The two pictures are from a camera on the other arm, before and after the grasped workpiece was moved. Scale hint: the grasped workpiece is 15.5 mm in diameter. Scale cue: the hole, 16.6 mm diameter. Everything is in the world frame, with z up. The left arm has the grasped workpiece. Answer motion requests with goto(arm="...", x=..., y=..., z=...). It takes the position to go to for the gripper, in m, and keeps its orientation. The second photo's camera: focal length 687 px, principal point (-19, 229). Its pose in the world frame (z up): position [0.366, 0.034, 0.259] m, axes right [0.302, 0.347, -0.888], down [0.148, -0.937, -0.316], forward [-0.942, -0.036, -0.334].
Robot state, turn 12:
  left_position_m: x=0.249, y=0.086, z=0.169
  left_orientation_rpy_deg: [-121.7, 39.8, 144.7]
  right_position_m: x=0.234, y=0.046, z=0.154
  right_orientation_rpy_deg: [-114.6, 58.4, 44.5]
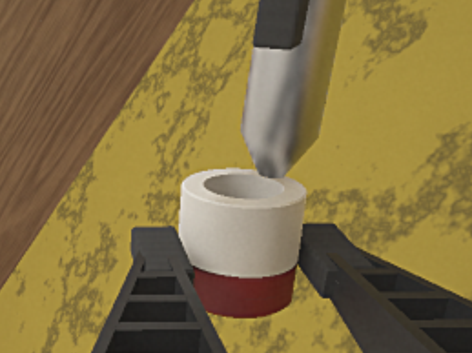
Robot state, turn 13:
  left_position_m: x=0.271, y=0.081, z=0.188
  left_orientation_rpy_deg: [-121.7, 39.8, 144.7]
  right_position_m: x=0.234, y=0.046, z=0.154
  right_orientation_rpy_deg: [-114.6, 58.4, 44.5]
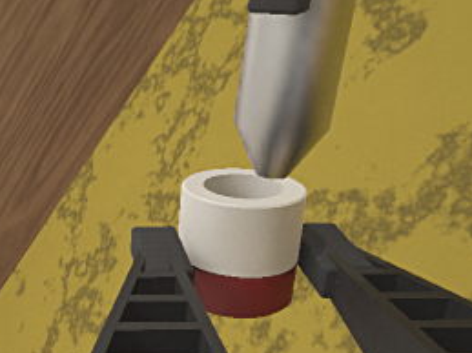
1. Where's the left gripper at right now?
x=0.271, y=0.081, z=0.188

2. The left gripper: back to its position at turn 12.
goto(arm="left", x=0.249, y=0.086, z=0.169)

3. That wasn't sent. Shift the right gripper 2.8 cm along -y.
goto(arm="right", x=0.234, y=0.018, z=0.154)
